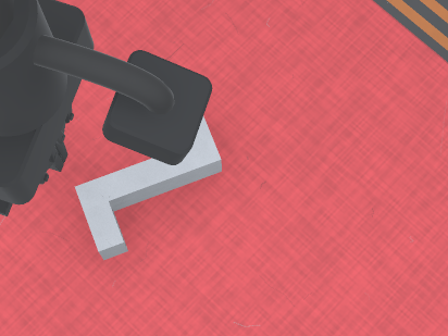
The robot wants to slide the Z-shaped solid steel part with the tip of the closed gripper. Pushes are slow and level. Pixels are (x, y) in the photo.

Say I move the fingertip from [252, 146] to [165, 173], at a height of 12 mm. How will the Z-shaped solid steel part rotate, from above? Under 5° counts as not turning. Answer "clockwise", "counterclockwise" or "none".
none
